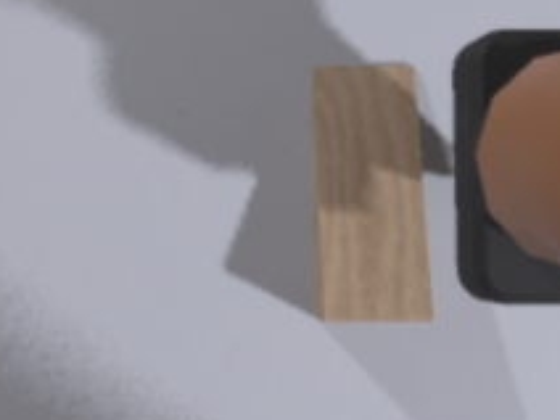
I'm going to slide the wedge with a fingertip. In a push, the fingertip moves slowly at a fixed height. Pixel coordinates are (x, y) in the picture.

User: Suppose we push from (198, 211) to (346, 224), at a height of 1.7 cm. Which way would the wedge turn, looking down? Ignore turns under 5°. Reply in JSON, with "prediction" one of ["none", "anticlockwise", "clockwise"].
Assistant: {"prediction": "none"}
